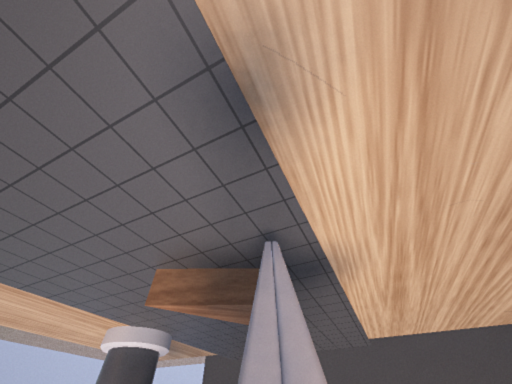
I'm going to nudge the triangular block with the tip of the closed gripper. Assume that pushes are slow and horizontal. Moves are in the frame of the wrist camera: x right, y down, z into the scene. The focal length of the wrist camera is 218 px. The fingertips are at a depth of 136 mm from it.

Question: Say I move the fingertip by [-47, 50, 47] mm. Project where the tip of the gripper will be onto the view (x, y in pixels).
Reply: [211, 290]

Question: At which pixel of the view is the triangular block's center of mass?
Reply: [225, 294]

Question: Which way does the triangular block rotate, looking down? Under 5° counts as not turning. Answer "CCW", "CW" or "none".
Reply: CCW
